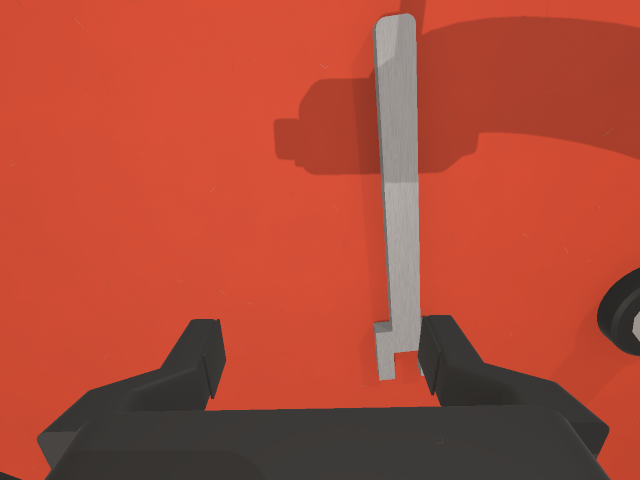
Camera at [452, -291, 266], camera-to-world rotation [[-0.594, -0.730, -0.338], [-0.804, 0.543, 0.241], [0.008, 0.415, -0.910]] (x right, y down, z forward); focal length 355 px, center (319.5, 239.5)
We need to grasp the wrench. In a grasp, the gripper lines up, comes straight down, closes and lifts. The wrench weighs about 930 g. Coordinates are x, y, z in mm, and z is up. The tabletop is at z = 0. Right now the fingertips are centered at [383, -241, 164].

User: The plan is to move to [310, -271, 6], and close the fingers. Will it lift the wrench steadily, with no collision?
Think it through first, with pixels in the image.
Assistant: Open fingertips: [358, 249] and [446, 247]
Their height above the table: 6 mm
Way in: clear.
The fingers overlap it by 8 mm from their tips.
Width at the pads: 26 mm
Once gripped, the pads press on it about 5° from head-on.
Weight: about 930 g
Center of mass: [401, 248], 2 mm horizontally from the middle of where it's gripped
The pads can hold that.
Answer: Yes.

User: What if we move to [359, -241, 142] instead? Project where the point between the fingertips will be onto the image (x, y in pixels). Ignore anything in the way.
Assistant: [352, 340]

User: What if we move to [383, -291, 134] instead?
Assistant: [420, 231]

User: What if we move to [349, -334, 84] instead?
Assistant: [497, 194]

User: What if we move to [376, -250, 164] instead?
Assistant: [352, 339]

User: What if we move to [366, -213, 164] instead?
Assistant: [290, 398]

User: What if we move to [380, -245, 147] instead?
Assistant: [332, 309]

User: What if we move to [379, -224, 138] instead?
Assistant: [295, 322]

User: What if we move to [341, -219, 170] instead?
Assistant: [339, 441]
